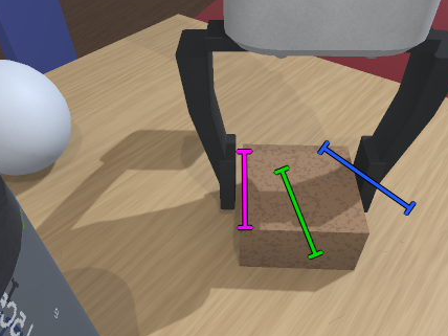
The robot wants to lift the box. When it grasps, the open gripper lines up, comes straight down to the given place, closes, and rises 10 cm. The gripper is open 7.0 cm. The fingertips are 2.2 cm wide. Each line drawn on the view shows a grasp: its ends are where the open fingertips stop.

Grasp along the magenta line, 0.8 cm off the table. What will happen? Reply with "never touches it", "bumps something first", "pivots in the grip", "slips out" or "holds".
bumps something first
